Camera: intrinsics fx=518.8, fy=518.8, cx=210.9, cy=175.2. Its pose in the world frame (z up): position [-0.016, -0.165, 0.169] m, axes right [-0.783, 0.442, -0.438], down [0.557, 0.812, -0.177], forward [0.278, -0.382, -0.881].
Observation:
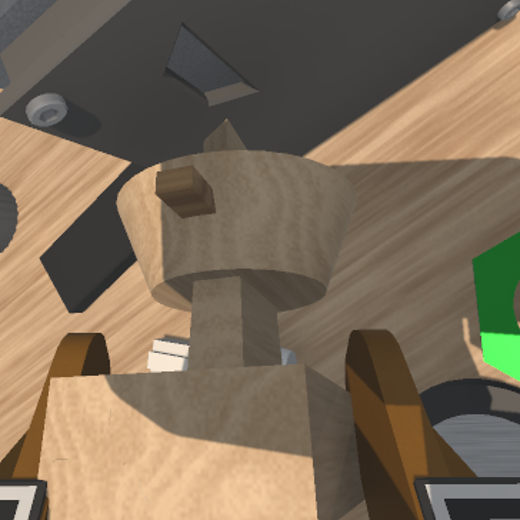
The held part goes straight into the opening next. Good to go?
No. Tilt the held part's rear end 24 degrees to the right and 10 degrees away from the viewer, pivoting on its leading end. Twist it 9 degrees anticlockwise, as seen from its rear end. Move the held part 3.1 mm to the right and 9.3 mm toward the viewer. Then push it straight in.
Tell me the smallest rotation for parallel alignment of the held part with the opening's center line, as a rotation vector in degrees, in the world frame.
[-15, 0, 21]
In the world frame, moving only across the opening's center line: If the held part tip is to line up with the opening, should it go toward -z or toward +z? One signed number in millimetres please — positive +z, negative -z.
+8.3
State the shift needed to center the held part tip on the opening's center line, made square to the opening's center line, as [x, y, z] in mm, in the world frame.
[-5.1, 0.0, 8.3]
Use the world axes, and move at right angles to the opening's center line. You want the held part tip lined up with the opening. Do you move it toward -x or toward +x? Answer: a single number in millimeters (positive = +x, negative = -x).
-5.1
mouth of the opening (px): [206, 77]
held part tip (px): [234, 156]
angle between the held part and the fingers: 28 degrees
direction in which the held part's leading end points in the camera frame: [-0.01, -0.89, 0.46]
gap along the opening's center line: 13.0 mm
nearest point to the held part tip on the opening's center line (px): [238, 130]
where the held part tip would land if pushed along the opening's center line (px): [205, 106]
